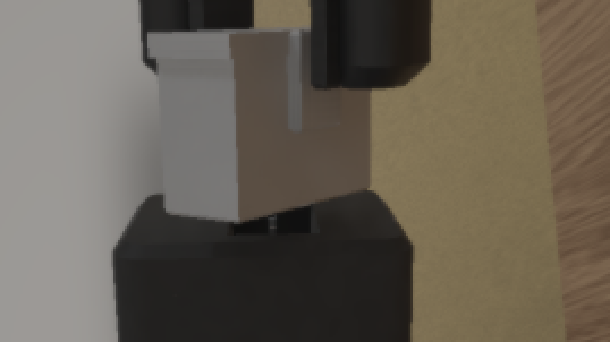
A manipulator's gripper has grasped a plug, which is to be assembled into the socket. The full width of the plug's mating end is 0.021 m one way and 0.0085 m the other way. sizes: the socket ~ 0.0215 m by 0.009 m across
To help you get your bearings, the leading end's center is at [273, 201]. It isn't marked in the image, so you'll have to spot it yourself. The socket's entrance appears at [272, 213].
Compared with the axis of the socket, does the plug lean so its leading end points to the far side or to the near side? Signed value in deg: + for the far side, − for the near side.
0.0
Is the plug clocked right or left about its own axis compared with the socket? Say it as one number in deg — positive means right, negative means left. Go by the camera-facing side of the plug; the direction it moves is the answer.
-38.0
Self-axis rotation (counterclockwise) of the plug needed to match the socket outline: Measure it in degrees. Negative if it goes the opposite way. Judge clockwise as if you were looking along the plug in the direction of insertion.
38.0
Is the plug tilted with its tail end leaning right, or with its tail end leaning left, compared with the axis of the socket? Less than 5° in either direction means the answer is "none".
none
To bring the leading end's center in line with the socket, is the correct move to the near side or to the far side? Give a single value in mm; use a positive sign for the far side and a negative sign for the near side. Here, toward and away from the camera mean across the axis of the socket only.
11
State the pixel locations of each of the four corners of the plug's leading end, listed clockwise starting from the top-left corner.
[165, 214], [301, 183], [370, 189], [238, 224]
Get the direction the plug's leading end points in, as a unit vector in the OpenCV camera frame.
[0.01, 0.95, 0.32]
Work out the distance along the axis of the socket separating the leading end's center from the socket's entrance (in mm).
3 mm
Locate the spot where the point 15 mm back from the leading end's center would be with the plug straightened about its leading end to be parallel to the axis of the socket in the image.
[269, 36]
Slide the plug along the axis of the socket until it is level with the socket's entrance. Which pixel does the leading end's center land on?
[274, 234]
